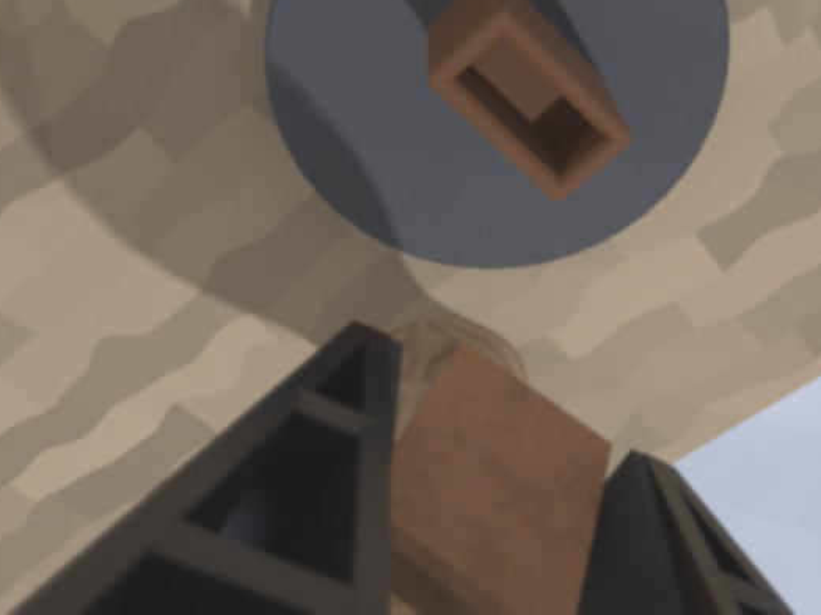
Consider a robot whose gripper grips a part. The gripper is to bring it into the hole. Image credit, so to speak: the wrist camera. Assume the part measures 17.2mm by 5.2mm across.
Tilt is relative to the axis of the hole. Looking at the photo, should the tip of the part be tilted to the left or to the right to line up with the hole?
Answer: To the left.
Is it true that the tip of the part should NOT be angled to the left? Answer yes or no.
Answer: no
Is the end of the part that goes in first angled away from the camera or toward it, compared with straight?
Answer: away
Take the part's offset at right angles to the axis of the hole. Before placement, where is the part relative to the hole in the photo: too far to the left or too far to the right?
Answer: It's too far to the left.
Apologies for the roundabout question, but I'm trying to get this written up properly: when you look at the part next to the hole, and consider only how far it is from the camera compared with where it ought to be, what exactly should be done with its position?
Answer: Move it closer to the camera
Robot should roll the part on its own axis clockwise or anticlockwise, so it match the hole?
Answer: clockwise
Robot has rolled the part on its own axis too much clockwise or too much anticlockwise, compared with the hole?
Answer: anticlockwise
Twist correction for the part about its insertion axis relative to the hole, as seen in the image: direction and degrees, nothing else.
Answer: clockwise 16°
